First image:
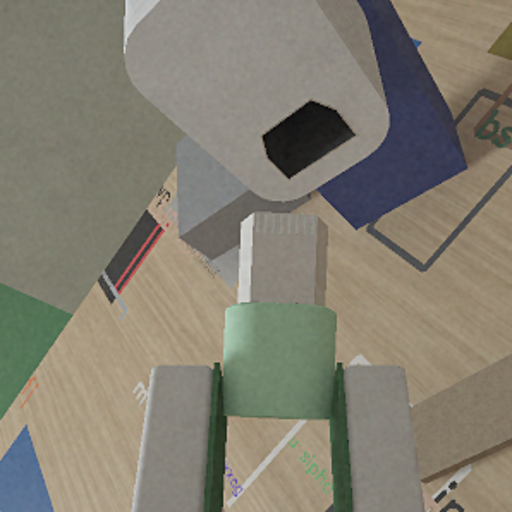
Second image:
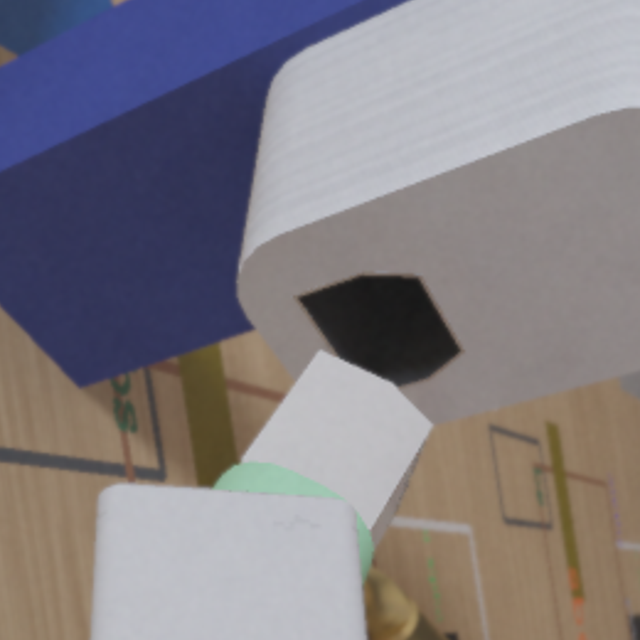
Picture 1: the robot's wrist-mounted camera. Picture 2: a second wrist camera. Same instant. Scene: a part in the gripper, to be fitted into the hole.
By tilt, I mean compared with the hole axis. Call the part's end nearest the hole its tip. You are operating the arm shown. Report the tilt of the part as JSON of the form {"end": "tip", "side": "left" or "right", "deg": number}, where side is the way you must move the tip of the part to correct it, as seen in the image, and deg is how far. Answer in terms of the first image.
{"end": "tip", "side": "left", "deg": 10}
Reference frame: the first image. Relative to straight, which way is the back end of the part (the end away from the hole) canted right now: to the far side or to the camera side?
Far side
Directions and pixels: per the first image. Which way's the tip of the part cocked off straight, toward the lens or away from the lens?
Toward
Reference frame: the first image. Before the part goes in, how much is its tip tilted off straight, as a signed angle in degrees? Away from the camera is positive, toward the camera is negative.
-19°
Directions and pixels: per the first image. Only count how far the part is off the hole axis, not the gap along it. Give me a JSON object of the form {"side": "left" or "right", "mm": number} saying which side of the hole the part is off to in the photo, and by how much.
{"side": "left", "mm": 6.3}
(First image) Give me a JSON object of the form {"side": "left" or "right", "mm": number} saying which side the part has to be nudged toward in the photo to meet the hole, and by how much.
{"side": "right", "mm": 6.3}
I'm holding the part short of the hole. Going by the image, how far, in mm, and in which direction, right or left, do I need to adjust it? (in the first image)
6.3 mm, right
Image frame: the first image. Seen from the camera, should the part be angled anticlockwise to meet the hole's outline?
Yes
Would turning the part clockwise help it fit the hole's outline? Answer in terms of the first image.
No.
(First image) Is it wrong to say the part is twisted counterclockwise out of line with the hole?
Yes
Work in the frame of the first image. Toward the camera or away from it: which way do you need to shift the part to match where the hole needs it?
Toward
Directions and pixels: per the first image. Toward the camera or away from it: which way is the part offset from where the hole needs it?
Away
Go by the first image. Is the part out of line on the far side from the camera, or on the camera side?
On the far side from the camera, 1.8 mm.
